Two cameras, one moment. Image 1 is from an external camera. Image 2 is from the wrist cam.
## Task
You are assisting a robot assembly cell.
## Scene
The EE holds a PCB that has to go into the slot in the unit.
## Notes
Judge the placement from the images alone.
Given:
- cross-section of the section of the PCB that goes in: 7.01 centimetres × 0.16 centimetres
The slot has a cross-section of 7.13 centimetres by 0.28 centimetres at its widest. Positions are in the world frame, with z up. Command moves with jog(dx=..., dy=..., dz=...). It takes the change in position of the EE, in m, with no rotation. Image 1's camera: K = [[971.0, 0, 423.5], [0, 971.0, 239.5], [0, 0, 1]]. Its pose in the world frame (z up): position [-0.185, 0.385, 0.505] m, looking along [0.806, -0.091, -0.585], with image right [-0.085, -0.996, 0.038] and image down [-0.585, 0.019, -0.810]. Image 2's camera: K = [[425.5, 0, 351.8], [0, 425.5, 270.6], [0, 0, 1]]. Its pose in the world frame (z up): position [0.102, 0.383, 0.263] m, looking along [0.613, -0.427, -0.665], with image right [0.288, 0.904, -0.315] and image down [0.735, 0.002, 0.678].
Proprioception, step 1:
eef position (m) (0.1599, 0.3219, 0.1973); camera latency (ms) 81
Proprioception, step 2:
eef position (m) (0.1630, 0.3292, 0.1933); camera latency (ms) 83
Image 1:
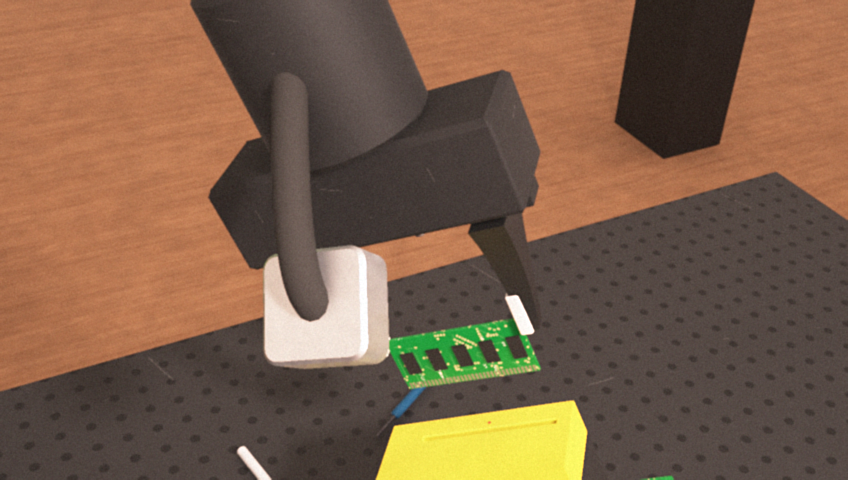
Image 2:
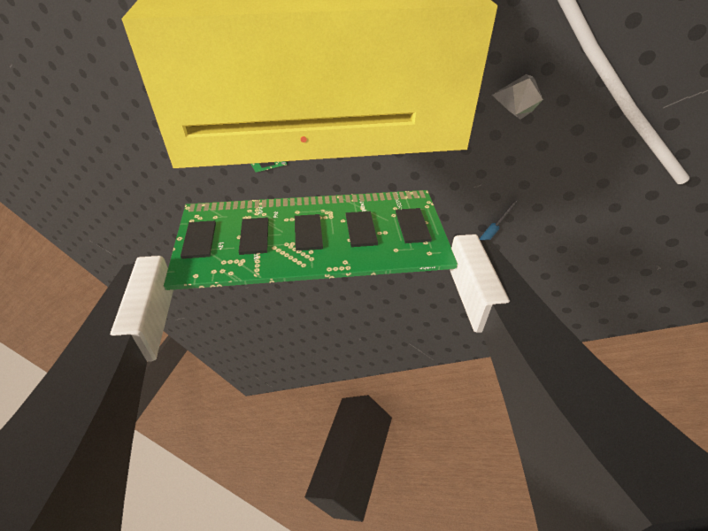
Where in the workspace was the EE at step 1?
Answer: (0.1599, 0.3219, 0.1973)
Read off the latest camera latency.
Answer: 83 ms
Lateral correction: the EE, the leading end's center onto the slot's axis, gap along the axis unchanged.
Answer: jog(dx=-0.0102, dy=0.0030, dz=0.0001)
